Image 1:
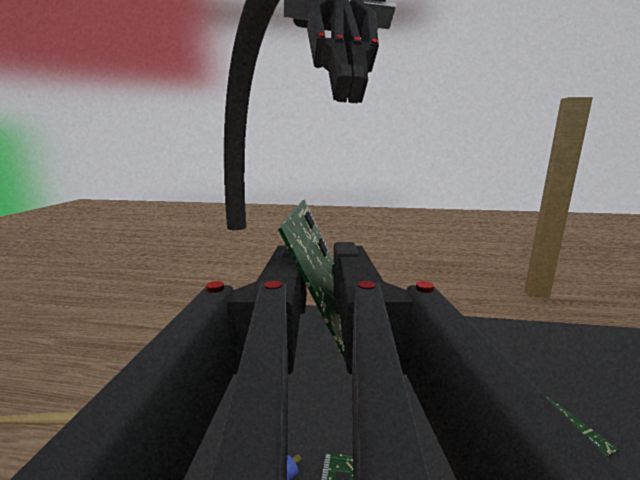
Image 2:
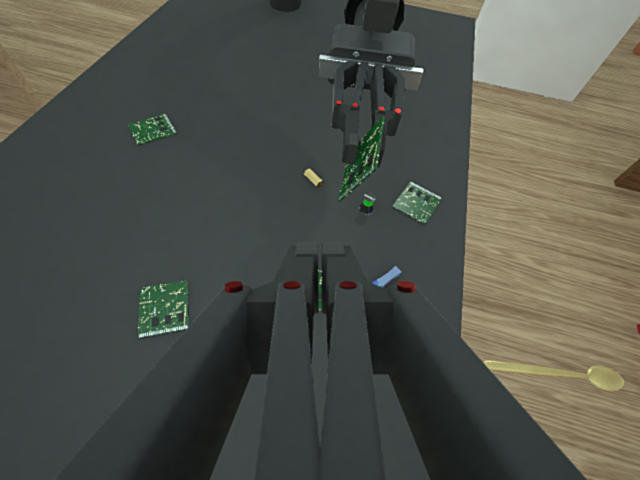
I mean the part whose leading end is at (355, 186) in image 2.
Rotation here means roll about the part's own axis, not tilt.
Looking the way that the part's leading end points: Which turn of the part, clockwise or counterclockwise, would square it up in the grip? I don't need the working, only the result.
clockwise
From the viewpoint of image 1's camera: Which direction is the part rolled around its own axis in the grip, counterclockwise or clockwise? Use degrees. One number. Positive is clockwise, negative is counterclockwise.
-25
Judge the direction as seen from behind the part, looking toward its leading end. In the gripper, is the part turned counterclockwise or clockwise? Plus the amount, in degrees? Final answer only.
counterclockwise, 25°
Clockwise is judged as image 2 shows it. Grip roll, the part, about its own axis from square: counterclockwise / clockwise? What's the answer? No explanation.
clockwise
